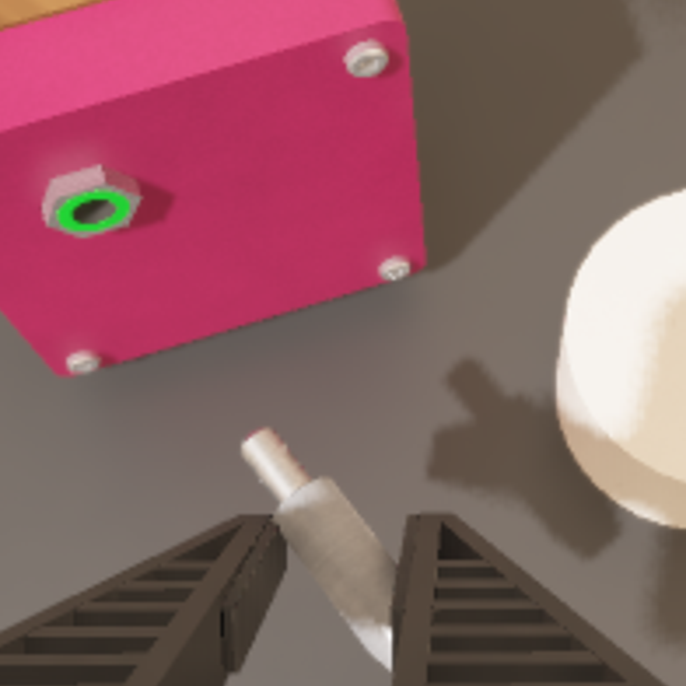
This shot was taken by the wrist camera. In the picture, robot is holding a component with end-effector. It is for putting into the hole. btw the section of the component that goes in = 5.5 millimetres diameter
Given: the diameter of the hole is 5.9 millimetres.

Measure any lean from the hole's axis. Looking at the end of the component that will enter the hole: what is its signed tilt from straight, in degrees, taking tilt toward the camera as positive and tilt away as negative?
-3°
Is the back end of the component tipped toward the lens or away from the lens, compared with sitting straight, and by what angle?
Toward the lens, 3°
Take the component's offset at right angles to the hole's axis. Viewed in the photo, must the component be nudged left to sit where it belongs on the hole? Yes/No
Yes
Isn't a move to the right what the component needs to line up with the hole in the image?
No
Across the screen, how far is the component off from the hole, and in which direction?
11.9 mm to the right
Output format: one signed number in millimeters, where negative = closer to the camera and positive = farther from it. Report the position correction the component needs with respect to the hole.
-7.7
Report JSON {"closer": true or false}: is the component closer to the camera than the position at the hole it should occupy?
{"closer": false}
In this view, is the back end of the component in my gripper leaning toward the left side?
No
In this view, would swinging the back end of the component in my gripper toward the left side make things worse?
No
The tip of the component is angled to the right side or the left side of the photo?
It is angled to the left side.
